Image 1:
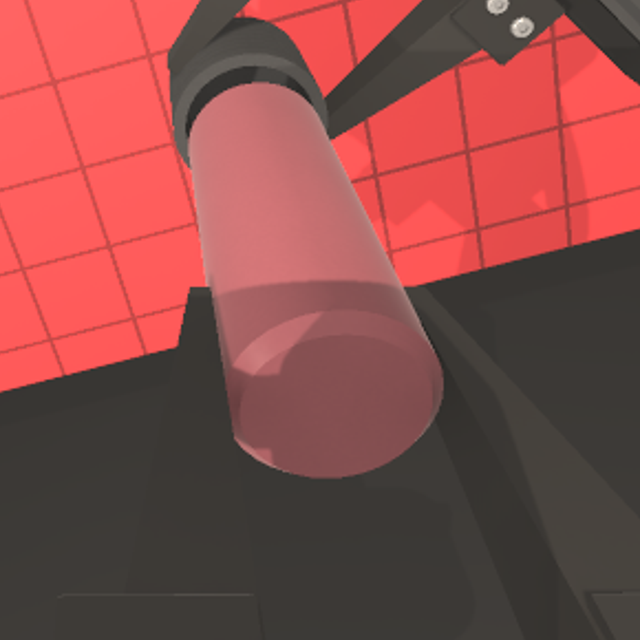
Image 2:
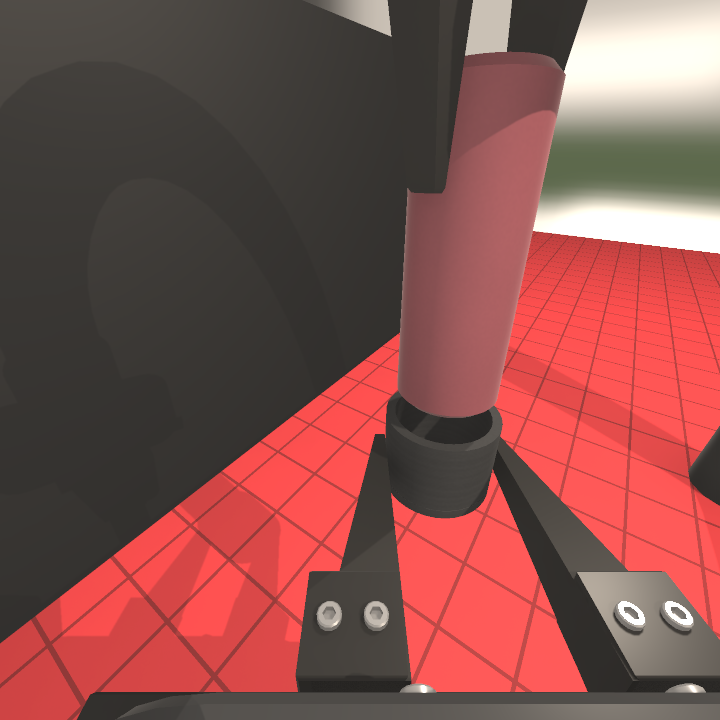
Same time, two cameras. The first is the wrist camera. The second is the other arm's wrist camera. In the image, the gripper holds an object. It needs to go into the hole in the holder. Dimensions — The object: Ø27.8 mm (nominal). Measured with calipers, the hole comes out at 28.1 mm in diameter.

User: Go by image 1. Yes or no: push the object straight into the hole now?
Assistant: Yes. It's lined up and straight, so push it straight in.
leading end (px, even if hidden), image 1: (254, 140)
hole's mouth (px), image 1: (250, 126)
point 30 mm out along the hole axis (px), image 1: (272, 198)
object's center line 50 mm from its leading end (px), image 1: (300, 291)
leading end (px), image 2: (445, 392)
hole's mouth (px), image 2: (442, 412)
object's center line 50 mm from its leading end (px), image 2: (470, 202)
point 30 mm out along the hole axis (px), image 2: (455, 316)
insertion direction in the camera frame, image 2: [0.00, 0.88, 0.47]
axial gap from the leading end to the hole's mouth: 6.7 mm
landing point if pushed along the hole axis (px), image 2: (442, 412)
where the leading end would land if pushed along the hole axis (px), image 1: (250, 126)
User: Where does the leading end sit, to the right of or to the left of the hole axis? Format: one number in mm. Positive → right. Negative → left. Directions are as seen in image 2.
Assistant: 0.0
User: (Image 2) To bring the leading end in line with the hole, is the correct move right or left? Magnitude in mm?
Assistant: 0.0 mm
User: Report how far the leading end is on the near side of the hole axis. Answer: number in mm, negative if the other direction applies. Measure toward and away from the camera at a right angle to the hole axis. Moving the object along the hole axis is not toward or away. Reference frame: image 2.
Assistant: 0.0
